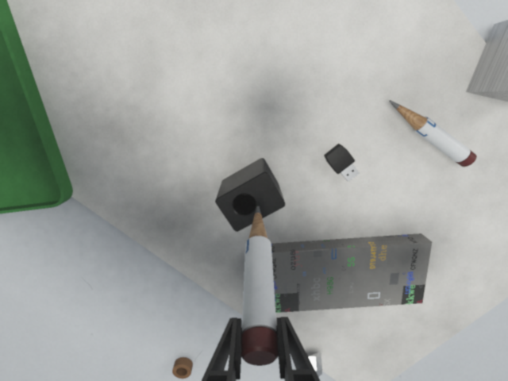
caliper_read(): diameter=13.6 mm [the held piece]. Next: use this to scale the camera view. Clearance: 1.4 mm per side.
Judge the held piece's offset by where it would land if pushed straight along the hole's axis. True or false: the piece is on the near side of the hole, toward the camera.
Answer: True

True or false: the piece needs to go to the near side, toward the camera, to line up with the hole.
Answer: False

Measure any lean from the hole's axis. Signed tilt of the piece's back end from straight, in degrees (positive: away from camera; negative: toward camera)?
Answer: +17°

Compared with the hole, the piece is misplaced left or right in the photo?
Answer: Right

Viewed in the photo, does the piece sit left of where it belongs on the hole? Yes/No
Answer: No
